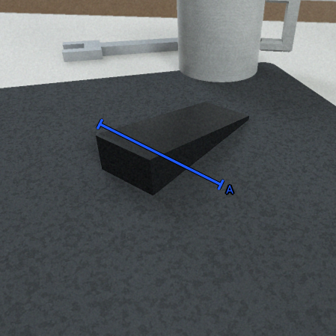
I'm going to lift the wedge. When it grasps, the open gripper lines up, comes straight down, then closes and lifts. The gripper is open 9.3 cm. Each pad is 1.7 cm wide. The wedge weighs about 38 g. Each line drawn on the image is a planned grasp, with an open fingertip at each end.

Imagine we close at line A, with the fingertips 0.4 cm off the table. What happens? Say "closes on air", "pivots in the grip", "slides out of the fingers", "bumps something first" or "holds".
holds
